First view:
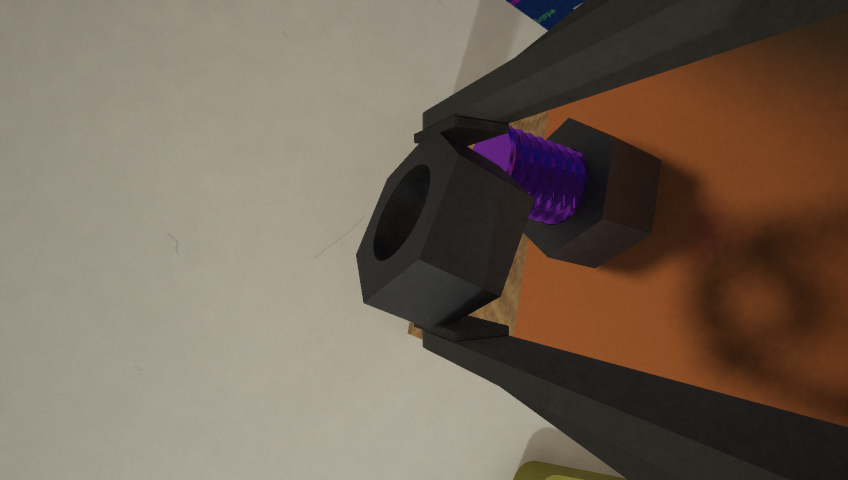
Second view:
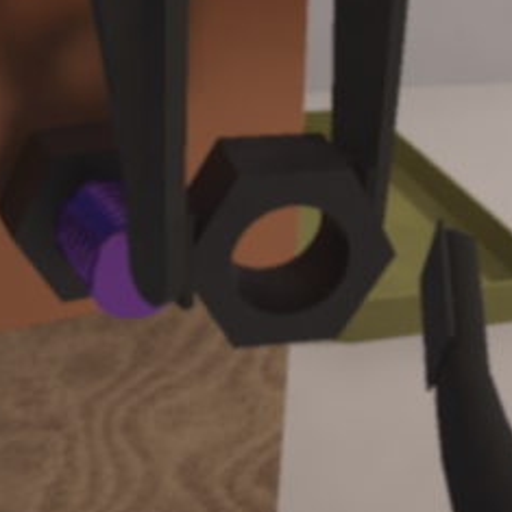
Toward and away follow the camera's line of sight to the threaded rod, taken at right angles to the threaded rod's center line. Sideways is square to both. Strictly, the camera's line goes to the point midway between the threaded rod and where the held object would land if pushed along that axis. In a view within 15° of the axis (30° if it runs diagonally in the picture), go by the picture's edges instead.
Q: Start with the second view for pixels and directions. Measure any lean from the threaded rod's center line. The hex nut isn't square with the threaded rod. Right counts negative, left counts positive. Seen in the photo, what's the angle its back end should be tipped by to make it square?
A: -10°

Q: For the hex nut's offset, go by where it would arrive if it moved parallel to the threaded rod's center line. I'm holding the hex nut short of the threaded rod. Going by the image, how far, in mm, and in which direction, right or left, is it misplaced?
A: 28.1 mm, right
